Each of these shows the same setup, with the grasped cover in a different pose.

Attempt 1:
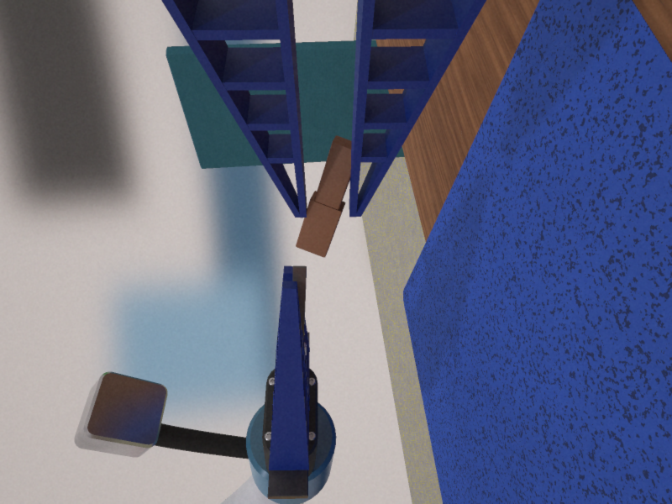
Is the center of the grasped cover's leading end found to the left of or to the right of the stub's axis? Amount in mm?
right, 4.4 mm
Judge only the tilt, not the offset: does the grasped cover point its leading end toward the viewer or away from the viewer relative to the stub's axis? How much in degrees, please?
toward, 15 degrees
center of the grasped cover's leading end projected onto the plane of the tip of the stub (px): [311, 266]
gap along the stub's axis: 12.4 mm

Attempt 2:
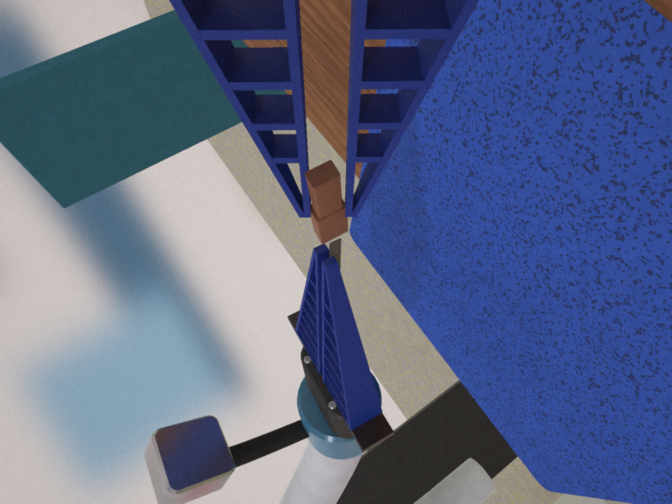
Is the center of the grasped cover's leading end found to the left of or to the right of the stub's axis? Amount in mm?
left, 1.6 mm
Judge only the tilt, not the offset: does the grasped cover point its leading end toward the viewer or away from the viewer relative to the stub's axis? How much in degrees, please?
away, 11 degrees
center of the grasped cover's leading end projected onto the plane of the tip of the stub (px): [331, 249]
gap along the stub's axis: 12.9 mm

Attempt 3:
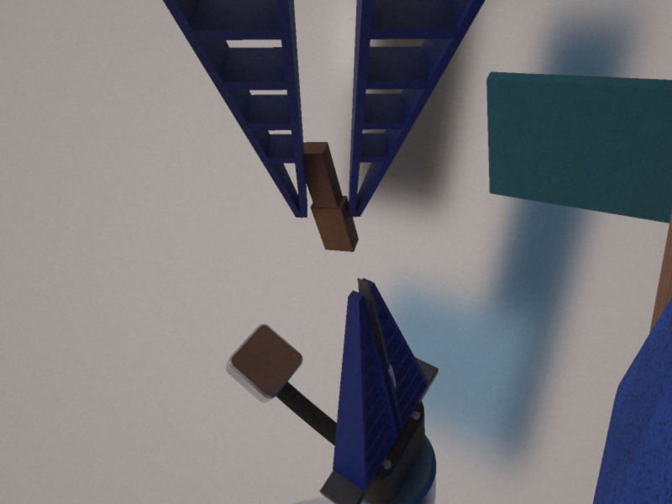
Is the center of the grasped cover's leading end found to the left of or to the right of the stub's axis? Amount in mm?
left, 4.0 mm
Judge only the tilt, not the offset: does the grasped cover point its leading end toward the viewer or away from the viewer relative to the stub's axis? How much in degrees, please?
toward, 4 degrees
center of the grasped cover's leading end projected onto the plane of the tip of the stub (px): [350, 275]
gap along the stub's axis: 18.4 mm

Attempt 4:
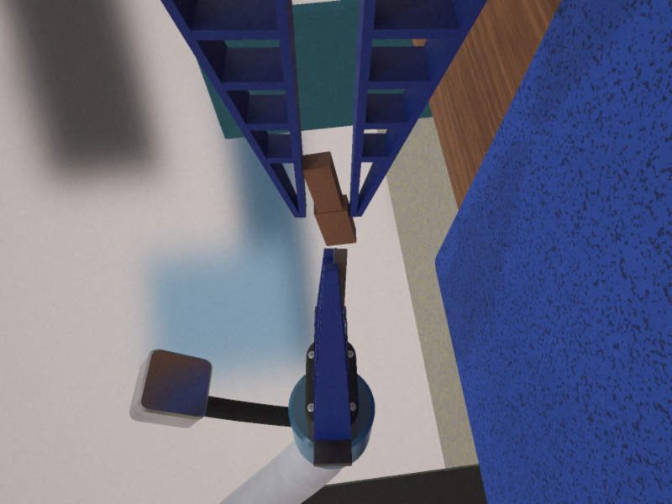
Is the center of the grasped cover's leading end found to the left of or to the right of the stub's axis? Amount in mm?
right, 0.1 mm
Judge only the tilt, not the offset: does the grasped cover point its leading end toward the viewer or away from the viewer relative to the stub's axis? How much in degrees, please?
away, 1 degree
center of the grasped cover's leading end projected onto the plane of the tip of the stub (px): [340, 249]
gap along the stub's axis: 8.3 mm

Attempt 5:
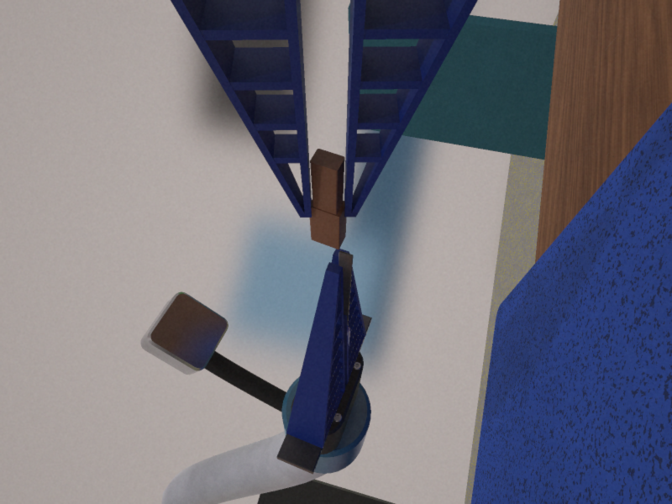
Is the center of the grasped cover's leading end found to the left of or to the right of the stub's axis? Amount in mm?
left, 6.6 mm
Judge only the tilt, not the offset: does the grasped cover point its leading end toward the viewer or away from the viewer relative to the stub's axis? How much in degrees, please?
0 degrees
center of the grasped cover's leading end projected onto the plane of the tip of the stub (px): [328, 238]
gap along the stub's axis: 0.1 mm

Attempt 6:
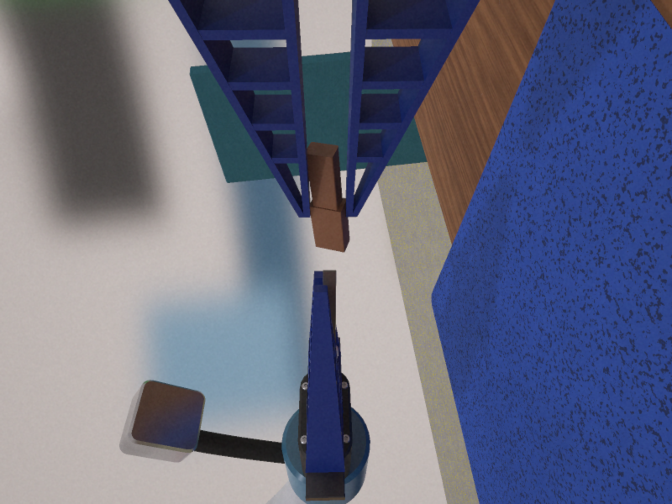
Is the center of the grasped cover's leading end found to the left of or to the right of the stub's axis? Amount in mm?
right, 1.3 mm
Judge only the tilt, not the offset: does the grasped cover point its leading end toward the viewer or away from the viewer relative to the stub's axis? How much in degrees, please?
toward, 4 degrees
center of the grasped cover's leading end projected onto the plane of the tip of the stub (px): [332, 270]
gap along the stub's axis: 17.2 mm

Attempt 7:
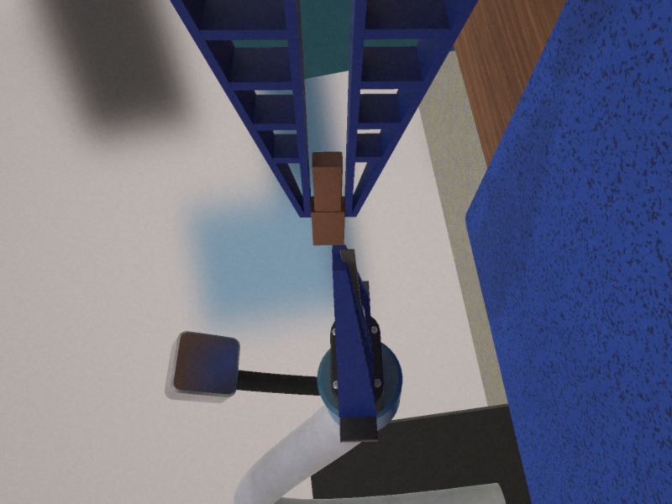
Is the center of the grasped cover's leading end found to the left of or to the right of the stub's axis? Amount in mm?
left, 6.0 mm
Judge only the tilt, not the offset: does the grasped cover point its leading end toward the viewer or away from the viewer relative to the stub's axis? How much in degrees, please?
toward, 6 degrees
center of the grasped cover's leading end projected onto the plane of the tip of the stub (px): [328, 240]
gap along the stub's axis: 1.9 mm

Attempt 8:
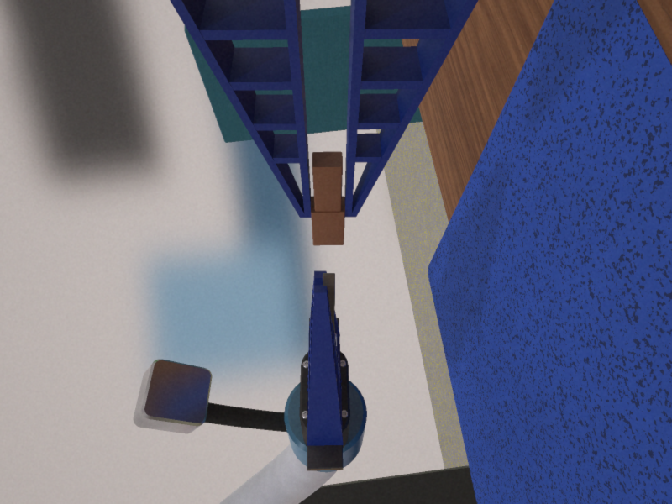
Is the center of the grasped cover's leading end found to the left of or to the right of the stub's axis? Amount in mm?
0.0 mm
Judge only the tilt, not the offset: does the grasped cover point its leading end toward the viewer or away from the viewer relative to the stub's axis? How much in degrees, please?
0 degrees
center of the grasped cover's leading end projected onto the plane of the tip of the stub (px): [328, 273]
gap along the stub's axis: 27.3 mm
